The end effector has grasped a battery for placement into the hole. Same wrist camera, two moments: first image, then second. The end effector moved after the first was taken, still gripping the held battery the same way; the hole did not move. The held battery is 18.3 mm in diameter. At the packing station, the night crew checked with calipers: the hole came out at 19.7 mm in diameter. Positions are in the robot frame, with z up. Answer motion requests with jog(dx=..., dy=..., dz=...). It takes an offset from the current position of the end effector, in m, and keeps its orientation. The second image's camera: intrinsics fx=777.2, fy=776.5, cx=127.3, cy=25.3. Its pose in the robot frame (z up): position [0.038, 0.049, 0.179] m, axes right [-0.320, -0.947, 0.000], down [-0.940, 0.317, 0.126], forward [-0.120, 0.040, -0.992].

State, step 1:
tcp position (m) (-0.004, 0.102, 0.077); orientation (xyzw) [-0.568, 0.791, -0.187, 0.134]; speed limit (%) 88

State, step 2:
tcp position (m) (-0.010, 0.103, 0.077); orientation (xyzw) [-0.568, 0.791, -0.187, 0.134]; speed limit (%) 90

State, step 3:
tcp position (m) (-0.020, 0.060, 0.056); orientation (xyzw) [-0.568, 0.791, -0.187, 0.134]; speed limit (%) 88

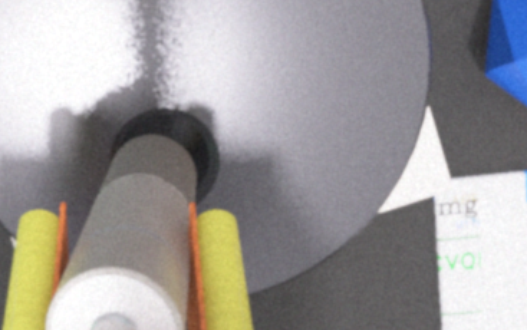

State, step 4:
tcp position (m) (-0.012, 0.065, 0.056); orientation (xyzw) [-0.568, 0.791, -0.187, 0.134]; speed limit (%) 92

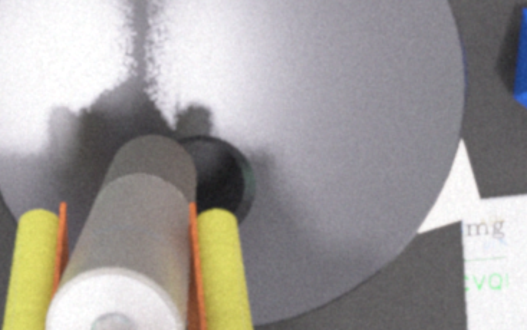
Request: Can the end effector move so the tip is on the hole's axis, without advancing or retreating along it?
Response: jog(dx=-0.006, dy=-0.009, dz=0.000)
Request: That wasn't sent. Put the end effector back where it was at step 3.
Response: jog(dx=-0.008, dy=-0.005, dz=0.000)
